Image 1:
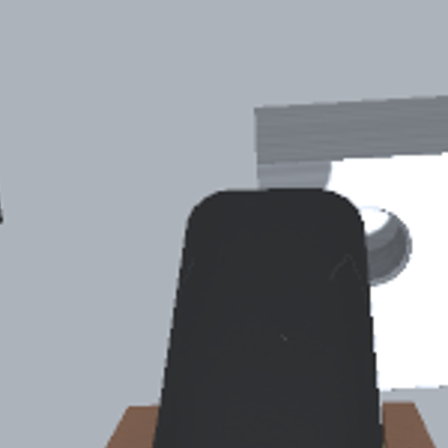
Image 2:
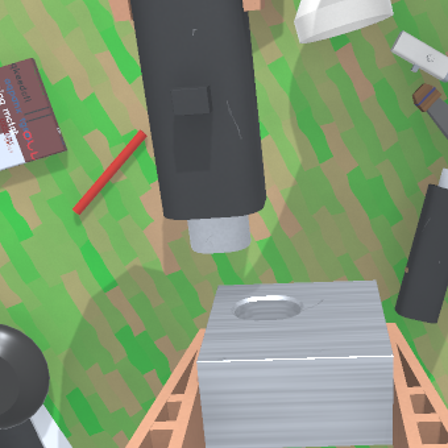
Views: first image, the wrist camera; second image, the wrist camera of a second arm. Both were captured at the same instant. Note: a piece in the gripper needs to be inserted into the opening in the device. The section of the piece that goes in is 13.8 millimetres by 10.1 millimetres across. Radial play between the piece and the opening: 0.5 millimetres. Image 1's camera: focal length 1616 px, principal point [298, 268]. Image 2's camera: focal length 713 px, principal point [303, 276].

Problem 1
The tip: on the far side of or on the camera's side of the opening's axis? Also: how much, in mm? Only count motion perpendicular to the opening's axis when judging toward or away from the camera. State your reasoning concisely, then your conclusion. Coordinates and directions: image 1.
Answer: Image 1: tip at [277, 228], opening at [353, 248]
Image 2: tip at [221, 245], opening at [267, 307]
Let g be the gap along the axis, d the offset away from image 1's camera, and s the offset to the right in image 1
s ≈ -9.9 mm
In image 1 it looks -4.1 mm out along the axis: 0.46 g + 0.89 d + 0.04 s = -4.1
In image 2 it looks 14.8 mm out along the axis: 0.9 g - 0.43 d - 0.01 s = 14.8
Solving: g = 11.5 mm, d = -10.1 mm
=> camera's side, 10.1 mm
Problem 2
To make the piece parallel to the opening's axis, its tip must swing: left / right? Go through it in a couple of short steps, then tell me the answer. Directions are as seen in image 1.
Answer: Tip at [277, 228]
30 mm back along its center line: [273, 341]
If it were straight, that would be at [284, 345]
The difference has a component of 10.1 px left
At about 8.87 px/mm, that's 10.1 / 8.87 = 1.1 mm
Its tail end leans asin(1.1 / 30) = 2° that way, so its tip points right
=> left
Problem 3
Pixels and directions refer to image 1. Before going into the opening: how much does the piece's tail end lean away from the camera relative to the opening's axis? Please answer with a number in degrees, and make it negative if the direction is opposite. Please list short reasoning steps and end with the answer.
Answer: If it were straight, the piece would be seen about 26° from end-on
It's seen about 25° from end-on
Its tail end leans 26 - 25 = 1° towards the camera, so its tip points away from the camera
=> -1
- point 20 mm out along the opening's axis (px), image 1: [364, 319]
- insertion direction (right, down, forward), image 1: [-0.04, -0.46, 0.89]
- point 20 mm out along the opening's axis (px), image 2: [262, 222]
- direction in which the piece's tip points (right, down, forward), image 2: [0.08, 0.93, 0.37]
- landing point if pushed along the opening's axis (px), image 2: [225, 291]
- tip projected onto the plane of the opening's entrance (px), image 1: [274, 190]
